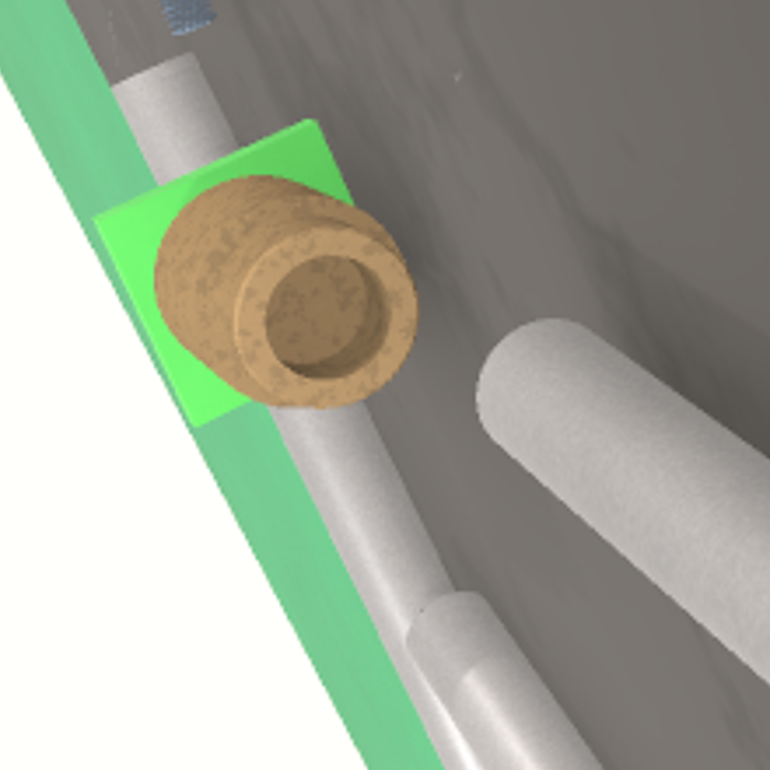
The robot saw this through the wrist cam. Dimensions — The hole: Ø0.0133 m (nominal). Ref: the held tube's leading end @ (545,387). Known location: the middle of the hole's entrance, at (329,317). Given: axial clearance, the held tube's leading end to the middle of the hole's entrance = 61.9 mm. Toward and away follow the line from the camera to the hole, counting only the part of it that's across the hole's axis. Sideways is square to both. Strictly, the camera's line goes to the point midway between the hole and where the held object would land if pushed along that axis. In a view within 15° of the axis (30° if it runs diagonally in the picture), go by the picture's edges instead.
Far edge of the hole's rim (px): (381,348)
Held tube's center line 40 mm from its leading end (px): (739,543)
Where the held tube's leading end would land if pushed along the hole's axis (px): (374,294)
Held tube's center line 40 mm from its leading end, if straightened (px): (708,476)
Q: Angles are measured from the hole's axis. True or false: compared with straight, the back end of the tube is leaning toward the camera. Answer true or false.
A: false
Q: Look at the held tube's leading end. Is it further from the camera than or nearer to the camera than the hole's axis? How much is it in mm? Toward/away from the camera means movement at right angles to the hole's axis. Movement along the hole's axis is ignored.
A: Further, 2.8 mm
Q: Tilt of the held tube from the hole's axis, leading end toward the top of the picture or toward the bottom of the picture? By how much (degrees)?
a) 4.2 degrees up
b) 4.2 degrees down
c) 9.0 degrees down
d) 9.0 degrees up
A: a
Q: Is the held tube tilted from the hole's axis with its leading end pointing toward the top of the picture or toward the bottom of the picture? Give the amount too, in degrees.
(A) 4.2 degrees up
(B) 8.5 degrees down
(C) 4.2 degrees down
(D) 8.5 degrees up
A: A
